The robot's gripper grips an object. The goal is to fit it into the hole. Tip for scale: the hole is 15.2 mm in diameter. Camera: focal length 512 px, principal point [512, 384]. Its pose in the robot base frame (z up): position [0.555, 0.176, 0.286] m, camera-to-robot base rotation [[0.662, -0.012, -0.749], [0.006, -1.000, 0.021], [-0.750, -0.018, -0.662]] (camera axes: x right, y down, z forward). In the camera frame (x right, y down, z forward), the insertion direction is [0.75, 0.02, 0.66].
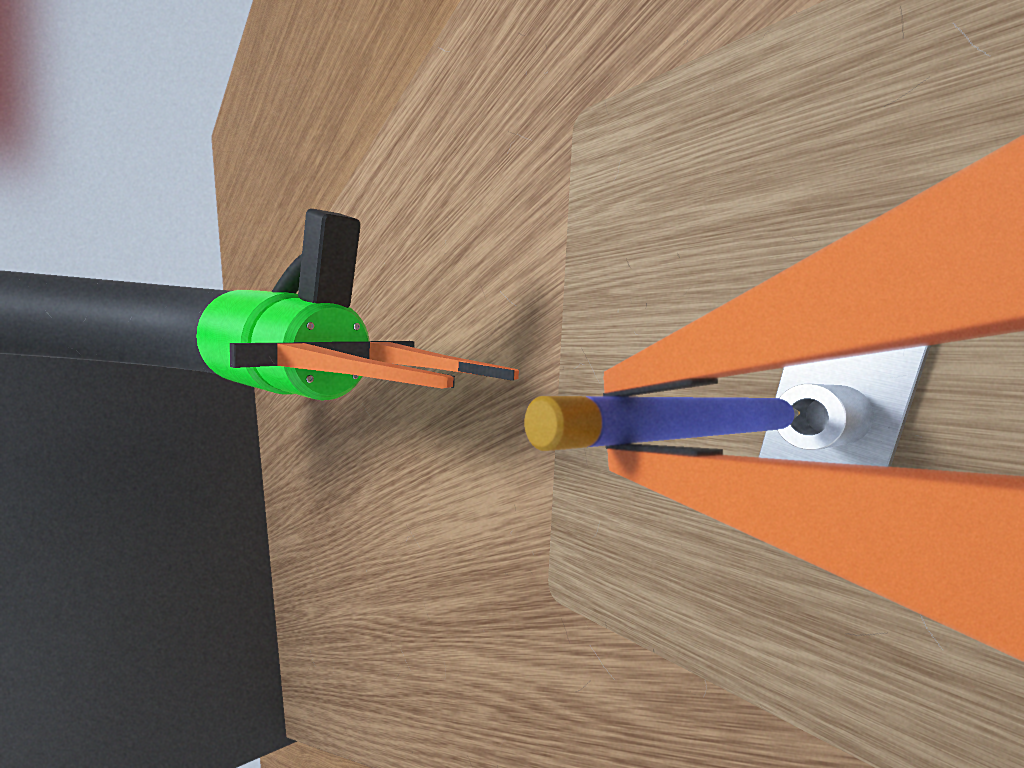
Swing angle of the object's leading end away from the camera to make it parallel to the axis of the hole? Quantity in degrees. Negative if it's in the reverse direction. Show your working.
Leading end at [798, 412]
50 mm back along its center line: [742, 415]
If it were straight, that would be at [742, 415]
The difference has a component of 0.1 px away from the camera
At about 2.95 px/mm, that's 0.1 / 2.95 = 0.0 mm
Its tail end leans asin(0.0 / 50) = 0° that way
Answer: 0
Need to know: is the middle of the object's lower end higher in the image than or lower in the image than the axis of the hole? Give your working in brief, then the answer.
Leading end at [798, 412], hole at [807, 416]
Gap along the axis ≈ 2.8 mm
Pushed straight in, it lands at [801, 412]
Its miss has a component of 4.3 px up in the image
Scale that way ≈ 2.49 px/mm
Offset = 4.3 / 2.49 = 1.7 mm
Answer: Higher
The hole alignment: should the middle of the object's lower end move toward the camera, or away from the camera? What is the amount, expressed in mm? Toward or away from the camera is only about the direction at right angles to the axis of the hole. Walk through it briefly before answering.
Leading end at [798, 412], hole at [807, 416]
Gap along the axis ≈ 2.8 mm
Pushed straight in, it lands at [801, 412]
Its miss has a component of 6.1 px away from the camera
Scale that way ≈ 2.69 px/mm
Offset = 6.1 / 2.69 = 2.3 mm
Answer: Toward, 2.3 mm
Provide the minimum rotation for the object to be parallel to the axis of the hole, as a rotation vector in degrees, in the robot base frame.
[0, 0, 0]
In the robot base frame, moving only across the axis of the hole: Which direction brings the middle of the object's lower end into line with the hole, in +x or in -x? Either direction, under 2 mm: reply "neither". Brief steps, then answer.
Move down in the image ≈ 1.7 mm, along [0.10, -1.00, 0.00]
Move away from the camera ≈ -2.3 mm, along [-1.00, -0.10, 0.00]
x: 1.7 × 0.1 + -2.3 × -1.0 = 2.5 mm
Answer: +x
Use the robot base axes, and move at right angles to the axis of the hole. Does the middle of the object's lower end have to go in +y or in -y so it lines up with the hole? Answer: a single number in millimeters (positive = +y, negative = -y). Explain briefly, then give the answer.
Move down in the image ≈ 1.7 mm, along [0.10, -1.00, 0.00]
Move away from the camera ≈ -2.3 mm, along [-1.00, -0.10, 0.00]
y: 1.7 × -1.0 + -2.3 × -0.1 = -1.5 mm
Answer: -1.5
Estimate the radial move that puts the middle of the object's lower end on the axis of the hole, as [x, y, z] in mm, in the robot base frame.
[2.4, -1.5, 0.0]
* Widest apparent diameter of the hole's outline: 41 px
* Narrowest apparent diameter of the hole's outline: 37 px
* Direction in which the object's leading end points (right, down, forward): [0.75, 0.02, 0.66]
